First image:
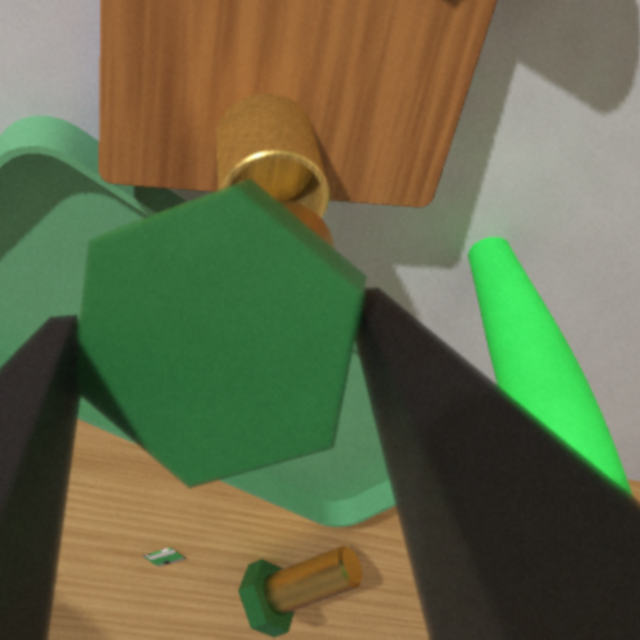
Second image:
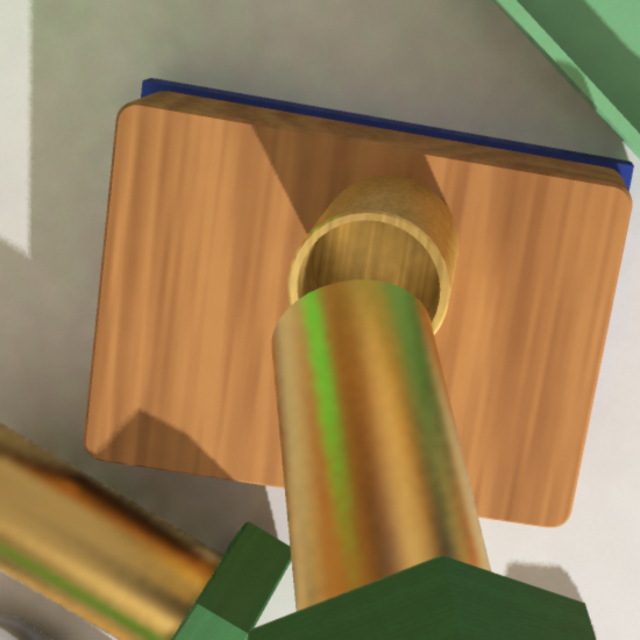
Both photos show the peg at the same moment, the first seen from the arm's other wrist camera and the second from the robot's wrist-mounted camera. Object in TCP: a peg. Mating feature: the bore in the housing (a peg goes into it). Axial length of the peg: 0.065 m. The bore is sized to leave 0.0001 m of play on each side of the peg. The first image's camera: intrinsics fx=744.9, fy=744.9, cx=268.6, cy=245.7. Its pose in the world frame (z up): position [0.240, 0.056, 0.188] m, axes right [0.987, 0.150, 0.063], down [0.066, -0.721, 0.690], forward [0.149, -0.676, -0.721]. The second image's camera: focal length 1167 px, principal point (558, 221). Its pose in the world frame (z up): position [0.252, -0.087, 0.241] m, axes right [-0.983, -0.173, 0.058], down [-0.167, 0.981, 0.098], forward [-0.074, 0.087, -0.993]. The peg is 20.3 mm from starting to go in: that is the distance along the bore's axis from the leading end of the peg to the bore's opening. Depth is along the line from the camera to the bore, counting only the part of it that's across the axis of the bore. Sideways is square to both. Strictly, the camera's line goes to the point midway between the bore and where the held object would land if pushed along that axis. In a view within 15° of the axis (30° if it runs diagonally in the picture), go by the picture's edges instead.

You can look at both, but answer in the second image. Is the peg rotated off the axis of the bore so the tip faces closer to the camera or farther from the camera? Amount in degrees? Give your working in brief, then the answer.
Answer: Tip at (351, 329)
30 mm back along its center line: (379, 496)
If it were straight, that would be at (316, 408)
The difference has a component of 72.6 px farther from the camera
At about 7.7 px/mm, that's 72.6 / 7.7 = 9.4 mm
Its tail end leans asin(9.4 / 30) = 18° that way, so its tip points closer to the camera
So: closer, 18°
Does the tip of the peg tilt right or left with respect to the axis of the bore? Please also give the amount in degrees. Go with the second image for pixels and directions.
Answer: left, 23°
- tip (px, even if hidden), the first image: (283, 251)
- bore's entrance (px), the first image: (274, 200)
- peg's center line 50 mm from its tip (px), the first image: (234, 314)
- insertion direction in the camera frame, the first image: [-0.08, -0.59, 0.80]
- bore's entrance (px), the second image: (368, 289)
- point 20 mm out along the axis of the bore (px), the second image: (351, 328)
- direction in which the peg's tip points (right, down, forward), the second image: [-0.25, -0.62, 0.74]
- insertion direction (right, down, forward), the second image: [-0.04, -0.22, 0.97]
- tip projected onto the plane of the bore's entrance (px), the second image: (368, 290)
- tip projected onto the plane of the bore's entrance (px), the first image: (274, 200)
